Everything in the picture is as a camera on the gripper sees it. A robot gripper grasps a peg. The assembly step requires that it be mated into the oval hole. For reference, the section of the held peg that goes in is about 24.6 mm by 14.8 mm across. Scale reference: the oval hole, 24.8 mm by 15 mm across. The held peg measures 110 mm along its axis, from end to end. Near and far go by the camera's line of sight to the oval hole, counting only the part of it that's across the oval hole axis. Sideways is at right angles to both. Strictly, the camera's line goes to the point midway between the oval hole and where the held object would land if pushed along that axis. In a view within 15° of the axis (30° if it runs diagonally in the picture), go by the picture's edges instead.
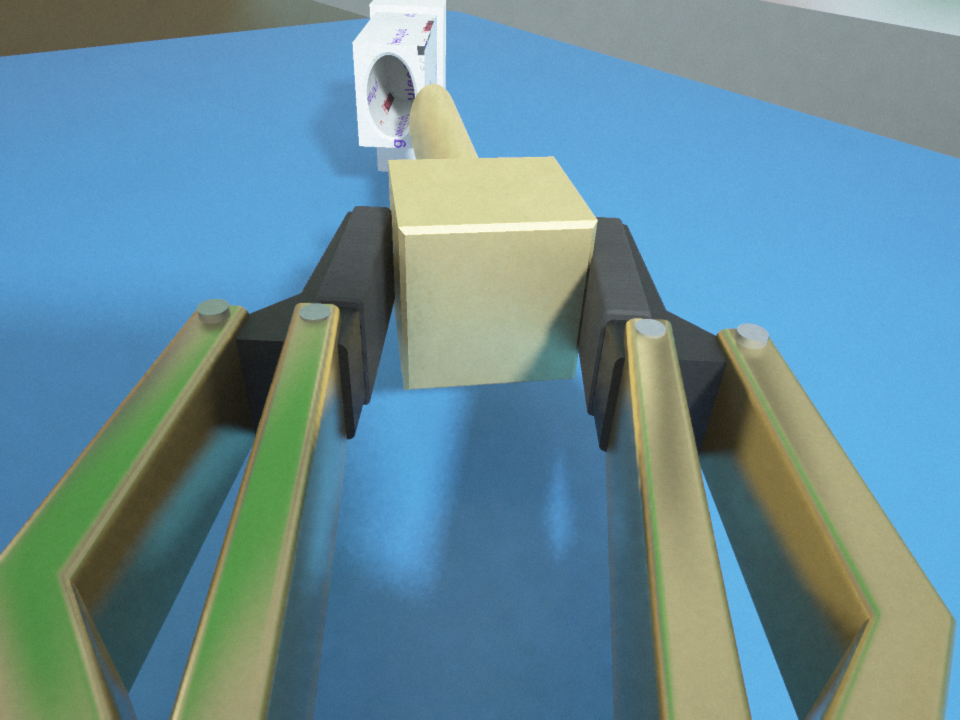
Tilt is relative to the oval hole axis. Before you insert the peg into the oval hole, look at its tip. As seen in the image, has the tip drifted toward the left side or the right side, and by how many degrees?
The left side, 9.8 degrees

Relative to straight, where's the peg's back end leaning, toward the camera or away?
It's leaning toward the camera.

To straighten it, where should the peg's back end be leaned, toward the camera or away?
It should be leaned away from the camera.

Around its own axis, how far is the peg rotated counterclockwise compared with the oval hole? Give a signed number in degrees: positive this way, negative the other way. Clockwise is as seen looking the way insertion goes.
0.0
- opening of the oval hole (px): (390, 98)
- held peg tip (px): (433, 125)
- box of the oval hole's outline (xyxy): [366, 56, 414, 137]
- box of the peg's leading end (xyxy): [409, 84, 457, 163]
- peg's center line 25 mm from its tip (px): (442, 153)
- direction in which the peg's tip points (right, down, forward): [-0.16, -0.58, 0.80]
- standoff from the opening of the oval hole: 0.0069 m
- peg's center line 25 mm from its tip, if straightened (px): (426, 154)
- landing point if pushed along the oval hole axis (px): (435, 118)
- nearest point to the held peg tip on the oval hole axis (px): (387, 104)
